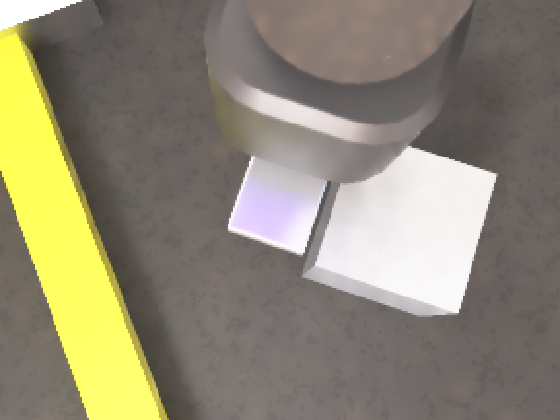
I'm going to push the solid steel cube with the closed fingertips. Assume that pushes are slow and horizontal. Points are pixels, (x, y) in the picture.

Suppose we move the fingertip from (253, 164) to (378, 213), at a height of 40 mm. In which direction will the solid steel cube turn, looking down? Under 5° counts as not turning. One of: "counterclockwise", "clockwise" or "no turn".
no turn
